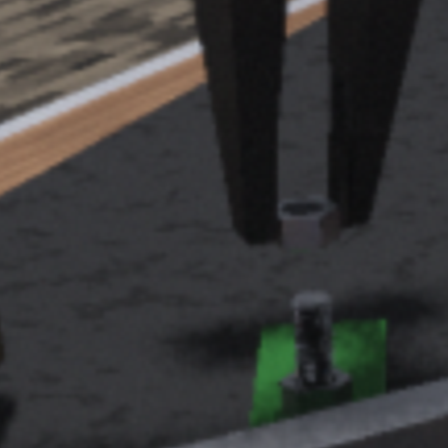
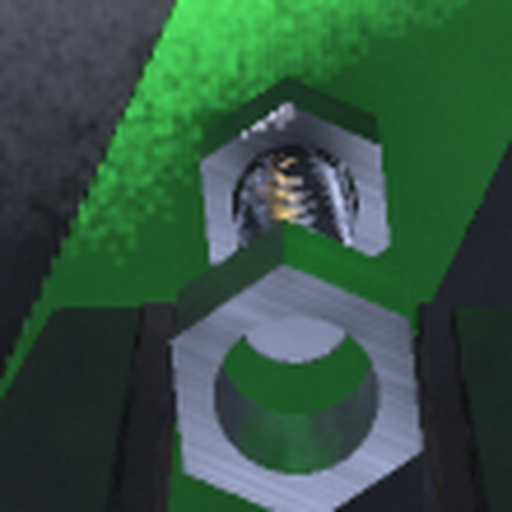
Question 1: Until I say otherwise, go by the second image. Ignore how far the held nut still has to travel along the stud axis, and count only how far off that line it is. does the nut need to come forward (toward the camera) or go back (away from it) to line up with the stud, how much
back, 3.0 mm
